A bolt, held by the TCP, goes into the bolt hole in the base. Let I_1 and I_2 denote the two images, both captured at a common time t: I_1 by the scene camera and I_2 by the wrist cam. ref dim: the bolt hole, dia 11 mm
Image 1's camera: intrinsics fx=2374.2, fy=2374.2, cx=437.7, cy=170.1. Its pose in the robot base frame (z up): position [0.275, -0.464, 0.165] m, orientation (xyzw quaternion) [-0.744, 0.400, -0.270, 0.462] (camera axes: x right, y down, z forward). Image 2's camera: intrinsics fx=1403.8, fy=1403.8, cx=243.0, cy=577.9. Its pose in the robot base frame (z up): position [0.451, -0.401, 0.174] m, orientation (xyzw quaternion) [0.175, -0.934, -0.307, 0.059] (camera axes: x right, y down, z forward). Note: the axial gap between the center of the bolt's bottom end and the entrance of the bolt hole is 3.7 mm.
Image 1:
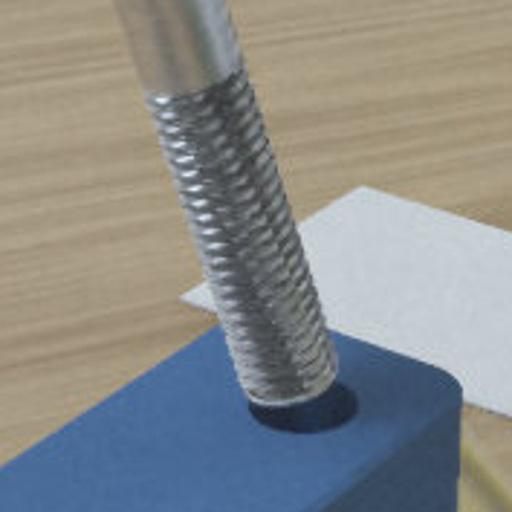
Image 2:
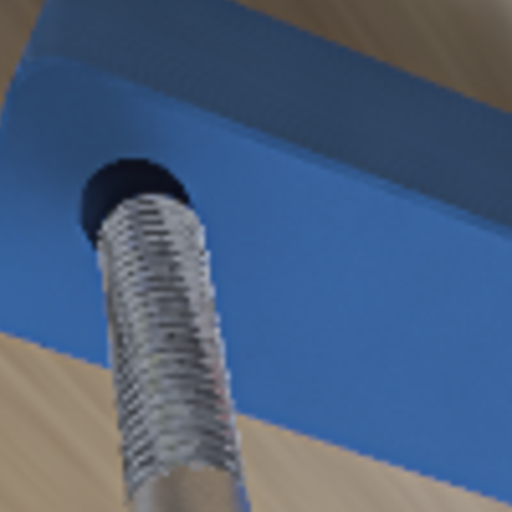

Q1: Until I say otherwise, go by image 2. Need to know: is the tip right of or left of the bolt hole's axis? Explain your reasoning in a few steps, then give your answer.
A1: Tip at x=150, y=236, bolt hole at x=135, y=213
Gap along the axis ≈ 3.7 mm
Pushed straight in, it lands at x=152, y=221
Its miss has a component of 17.6 px right
Scale that way ≈ 10.37 px/mm
Offset = 17.6 / 10.37 = 1.7 mm
Final answer: right
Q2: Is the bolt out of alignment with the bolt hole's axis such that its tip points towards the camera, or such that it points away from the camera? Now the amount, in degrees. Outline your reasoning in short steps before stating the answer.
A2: Tip at x=150, y=236
30 mm back along its center line: x=182, y=461
If it were straight, that would be at x=130, y=390
The difference has a component of 70.0 px away from the camera
At about 10.87 px/mm, that's 70.0 / 10.87 = 6.4 mm
Its rear end leans asin(6.4 / 30) = 12° that way, so its tip points towards the camera
Final answer: towards, 12 degrees
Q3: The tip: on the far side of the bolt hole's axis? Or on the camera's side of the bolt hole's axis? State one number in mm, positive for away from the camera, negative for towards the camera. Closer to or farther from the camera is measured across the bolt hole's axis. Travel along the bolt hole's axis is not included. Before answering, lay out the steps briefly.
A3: Image 2: tip at x=150, y=236, bolt hole at x=135, y=213
Image 1: tip at x=292, y=379, bolt hole at x=303, y=404
Let g be the gap along the axis, d the offset away from image 2's camera, and s the offset to the right in image 2
s ≈ 1.7 mm
In image 2 it looks 1.8 mm out along the axis: 0.38 g + 0.93 d - 0.01 s = 1.8
In image 1 it looks 2.5 mm out along the axis: 0.86 g + 0.21 d - 0.47 s = 2.5
Solving: g = 3.7 mm, d = 0.4 mm
Final answer: +0.4
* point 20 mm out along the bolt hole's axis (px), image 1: x=305, y=223
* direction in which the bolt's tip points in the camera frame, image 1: [0.23, 0.84, 0.49]
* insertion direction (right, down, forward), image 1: [-0.03, 0.90, 0.43]
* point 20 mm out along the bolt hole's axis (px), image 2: x=121, y=304
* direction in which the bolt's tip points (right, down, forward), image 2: [-0.13, -0.77, 0.63]
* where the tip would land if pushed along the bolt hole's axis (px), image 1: x=292, y=411
